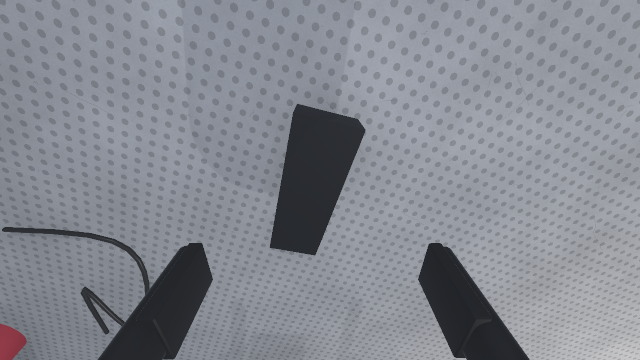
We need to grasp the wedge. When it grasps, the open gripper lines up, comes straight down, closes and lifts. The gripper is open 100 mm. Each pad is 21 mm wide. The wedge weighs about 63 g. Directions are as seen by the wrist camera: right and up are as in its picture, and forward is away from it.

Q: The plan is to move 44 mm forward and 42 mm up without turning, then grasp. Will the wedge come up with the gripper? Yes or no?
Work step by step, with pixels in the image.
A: Open fingertips: [240, 174] and [392, 175]
Their height above the table: 12 mm
Way in: clear.
The fingers overlap it by 10 mm from their tips.
Width at the pads: 44 mm
Once gripped, the pads press on it about 5° from head-on.
Weight: about 63 g
Center of mass: [312, 178], 5 mm horizontally from the middle of where it's gripped
The pads can hold that.
Answer: Yes

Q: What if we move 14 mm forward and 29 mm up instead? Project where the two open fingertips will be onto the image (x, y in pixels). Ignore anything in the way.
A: [221, 197] and [411, 198]

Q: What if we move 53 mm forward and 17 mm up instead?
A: [245, 209] and [388, 210]

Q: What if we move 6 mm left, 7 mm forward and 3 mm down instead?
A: [202, 262] and [403, 262]
